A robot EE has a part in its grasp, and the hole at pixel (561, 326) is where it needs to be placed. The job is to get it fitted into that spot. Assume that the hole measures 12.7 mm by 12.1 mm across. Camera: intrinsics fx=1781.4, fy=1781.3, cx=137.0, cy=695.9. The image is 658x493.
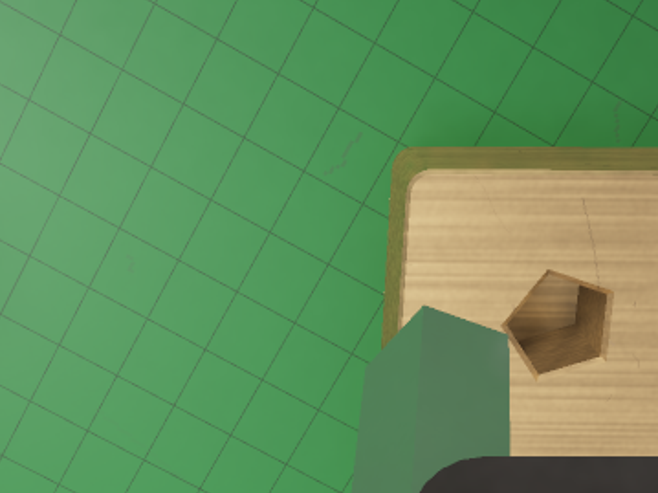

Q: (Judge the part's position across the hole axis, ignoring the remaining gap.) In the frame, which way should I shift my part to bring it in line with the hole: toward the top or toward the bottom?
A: bottom

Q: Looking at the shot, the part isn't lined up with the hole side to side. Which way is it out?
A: Left

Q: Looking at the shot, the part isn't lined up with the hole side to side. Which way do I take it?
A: Right

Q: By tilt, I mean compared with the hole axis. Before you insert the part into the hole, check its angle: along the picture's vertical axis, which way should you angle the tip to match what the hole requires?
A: Down

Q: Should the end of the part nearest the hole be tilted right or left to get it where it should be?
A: left

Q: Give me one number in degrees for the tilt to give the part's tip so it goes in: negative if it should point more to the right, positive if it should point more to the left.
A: +7°
